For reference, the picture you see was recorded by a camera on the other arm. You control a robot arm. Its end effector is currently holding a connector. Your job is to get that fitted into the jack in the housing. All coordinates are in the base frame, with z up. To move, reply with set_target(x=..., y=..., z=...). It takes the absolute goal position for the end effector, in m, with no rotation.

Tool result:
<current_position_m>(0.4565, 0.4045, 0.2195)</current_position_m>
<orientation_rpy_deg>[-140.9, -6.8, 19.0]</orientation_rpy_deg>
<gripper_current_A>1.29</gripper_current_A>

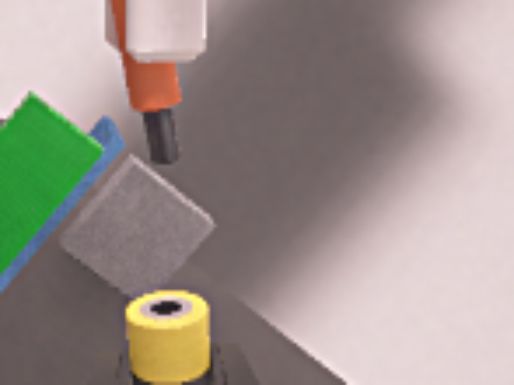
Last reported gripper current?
1.29 A
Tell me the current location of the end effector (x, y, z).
(0.4565, 0.4045, 0.2195)
